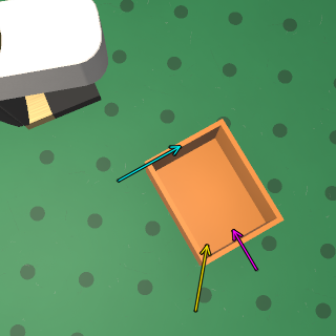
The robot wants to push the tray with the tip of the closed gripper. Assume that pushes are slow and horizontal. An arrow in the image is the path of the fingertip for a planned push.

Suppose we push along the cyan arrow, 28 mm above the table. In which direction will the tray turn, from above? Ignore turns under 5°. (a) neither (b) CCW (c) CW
c

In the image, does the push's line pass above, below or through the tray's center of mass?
Above it
